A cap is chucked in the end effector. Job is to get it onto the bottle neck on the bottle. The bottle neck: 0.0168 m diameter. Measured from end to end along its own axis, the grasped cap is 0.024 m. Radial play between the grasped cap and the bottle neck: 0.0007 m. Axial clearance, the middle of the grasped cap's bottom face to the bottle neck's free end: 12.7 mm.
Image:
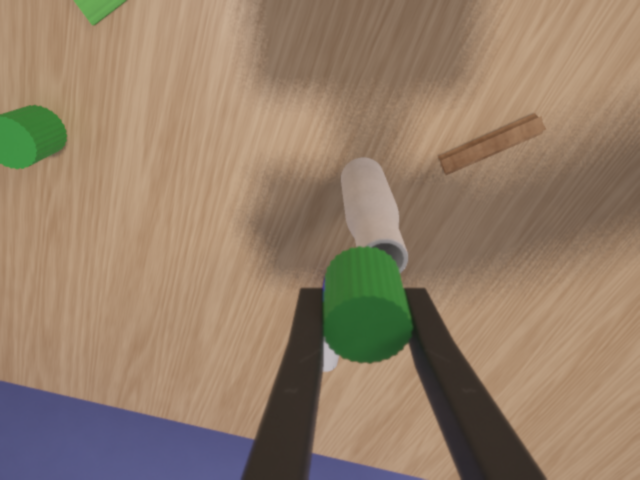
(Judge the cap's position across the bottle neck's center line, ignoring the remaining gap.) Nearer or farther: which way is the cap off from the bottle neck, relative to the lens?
Nearer

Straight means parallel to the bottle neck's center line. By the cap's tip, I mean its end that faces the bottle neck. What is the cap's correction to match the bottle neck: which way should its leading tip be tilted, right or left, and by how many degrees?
Left, 2 degrees

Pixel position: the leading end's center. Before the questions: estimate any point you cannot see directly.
[362, 278]

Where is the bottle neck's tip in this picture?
[383, 260]

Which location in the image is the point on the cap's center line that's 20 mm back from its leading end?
[366, 320]

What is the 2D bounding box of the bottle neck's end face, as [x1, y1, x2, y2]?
[358, 238, 408, 280]

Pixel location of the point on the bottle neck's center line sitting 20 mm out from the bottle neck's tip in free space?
[392, 296]

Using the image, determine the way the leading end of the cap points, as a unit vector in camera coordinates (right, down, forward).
[0.04, -0.49, 0.87]

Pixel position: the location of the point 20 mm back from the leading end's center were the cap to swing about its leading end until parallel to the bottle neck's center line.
[369, 320]

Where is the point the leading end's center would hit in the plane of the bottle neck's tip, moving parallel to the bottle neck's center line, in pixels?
[358, 256]
